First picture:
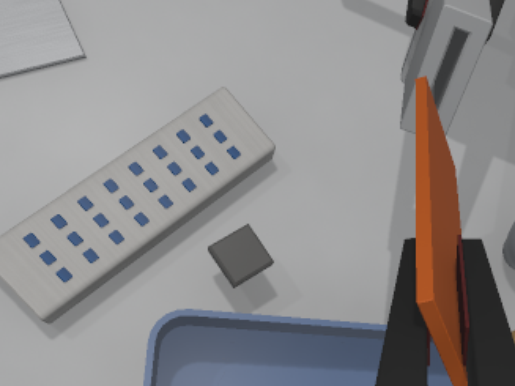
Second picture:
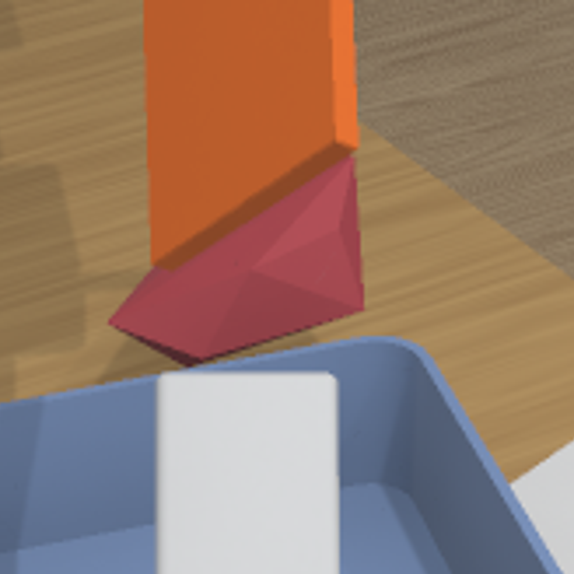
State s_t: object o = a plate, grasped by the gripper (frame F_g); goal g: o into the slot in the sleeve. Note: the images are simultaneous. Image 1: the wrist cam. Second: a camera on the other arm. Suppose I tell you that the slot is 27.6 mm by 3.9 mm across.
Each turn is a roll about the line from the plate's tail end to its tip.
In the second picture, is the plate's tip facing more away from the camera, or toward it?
toward
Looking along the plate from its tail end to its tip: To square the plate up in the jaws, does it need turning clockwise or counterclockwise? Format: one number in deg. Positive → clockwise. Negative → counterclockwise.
18
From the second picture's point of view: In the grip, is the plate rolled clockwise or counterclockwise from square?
clockwise
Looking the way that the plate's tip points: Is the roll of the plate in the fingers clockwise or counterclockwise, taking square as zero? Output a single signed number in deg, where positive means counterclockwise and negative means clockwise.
18
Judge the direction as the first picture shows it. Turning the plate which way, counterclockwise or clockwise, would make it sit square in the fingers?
clockwise
